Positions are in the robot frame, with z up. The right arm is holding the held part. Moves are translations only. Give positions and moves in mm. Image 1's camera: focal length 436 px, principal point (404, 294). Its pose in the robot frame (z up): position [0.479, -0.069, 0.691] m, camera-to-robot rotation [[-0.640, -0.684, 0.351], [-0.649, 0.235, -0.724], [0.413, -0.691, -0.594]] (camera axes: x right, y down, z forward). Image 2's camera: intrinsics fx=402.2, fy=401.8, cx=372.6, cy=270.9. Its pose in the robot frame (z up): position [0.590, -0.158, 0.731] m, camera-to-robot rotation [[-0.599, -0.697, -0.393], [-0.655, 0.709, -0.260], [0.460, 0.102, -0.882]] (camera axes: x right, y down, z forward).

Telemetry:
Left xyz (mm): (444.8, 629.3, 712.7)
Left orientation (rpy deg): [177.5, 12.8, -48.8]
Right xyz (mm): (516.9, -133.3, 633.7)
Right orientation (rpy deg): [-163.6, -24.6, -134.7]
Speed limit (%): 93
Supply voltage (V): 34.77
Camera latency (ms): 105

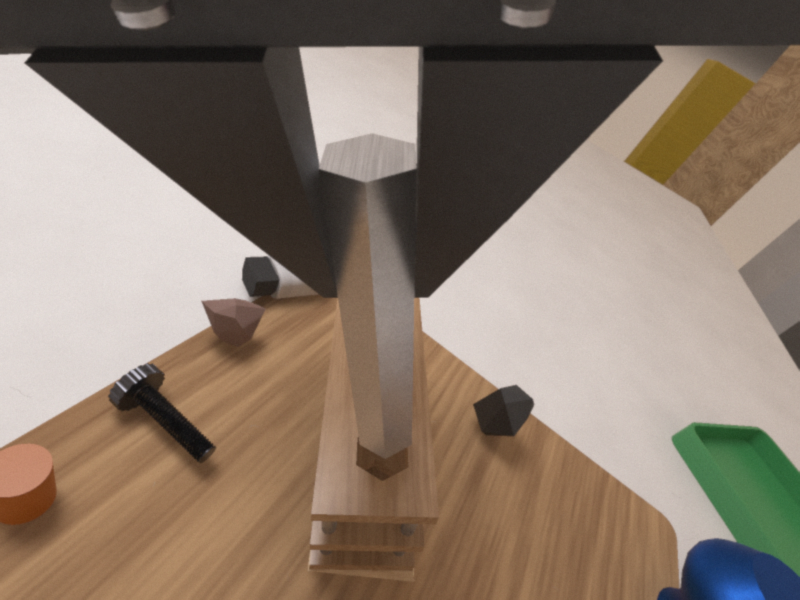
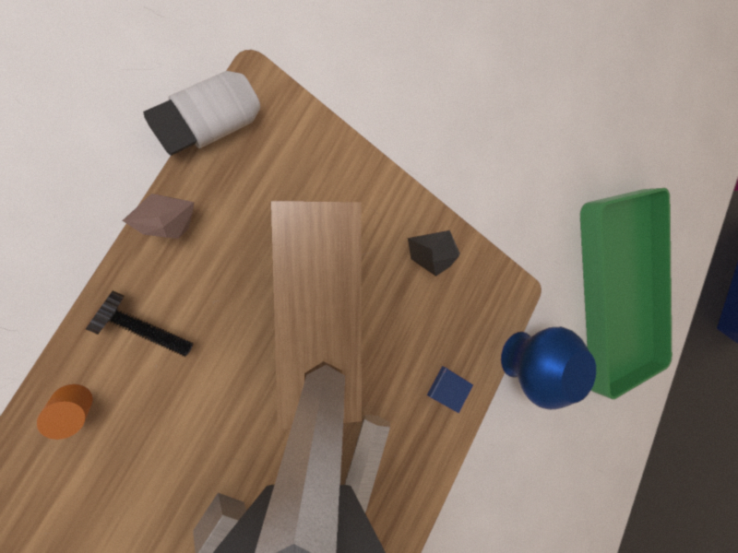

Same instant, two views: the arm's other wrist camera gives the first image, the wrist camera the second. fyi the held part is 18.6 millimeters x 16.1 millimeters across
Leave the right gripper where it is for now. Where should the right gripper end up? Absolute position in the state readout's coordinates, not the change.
(516.9, -133.3, 633.7)
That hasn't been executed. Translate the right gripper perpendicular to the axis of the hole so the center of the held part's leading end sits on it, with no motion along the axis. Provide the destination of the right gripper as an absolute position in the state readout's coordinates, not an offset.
(515.3, -131.8, 633.7)
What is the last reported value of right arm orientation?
[-163.6, -24.6, -134.7]
